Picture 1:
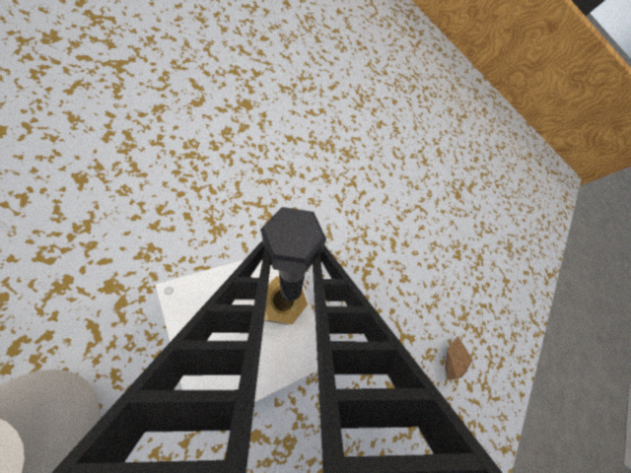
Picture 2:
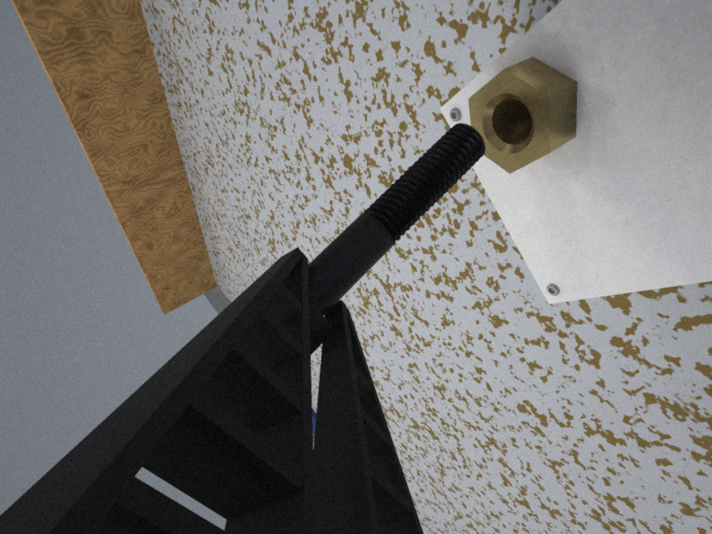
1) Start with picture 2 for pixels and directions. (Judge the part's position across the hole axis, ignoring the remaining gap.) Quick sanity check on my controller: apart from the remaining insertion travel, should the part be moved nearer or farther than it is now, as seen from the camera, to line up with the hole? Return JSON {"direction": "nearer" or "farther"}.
{"direction": "nearer"}
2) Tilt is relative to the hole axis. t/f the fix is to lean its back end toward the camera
true
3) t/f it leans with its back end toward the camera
false
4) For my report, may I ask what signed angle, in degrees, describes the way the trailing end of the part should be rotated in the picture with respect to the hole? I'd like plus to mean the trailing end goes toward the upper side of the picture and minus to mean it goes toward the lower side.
+15°
